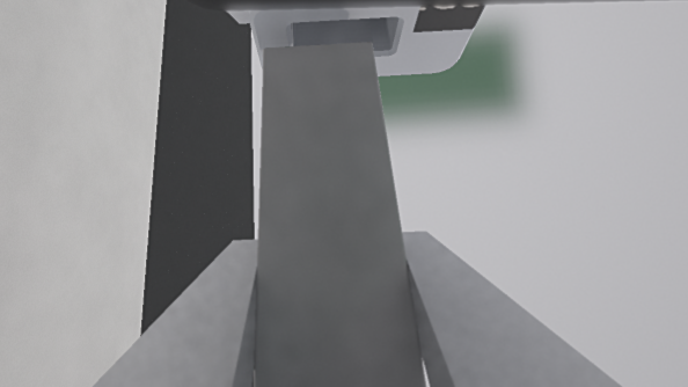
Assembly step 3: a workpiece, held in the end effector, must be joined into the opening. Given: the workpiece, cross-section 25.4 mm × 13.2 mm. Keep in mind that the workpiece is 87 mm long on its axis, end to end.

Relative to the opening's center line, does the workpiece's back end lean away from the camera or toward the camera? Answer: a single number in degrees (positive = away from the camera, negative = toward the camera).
0.0
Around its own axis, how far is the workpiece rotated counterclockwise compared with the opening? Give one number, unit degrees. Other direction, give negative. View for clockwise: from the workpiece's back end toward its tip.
0.0
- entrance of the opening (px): [344, 40]
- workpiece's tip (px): [318, 60]
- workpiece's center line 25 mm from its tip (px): [324, 158]
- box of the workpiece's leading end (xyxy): [262, 40, 372, 77]
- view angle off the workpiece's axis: 55.7°
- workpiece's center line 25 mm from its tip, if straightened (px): [324, 158]
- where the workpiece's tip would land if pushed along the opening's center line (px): [317, 41]
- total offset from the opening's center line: 6.8 mm
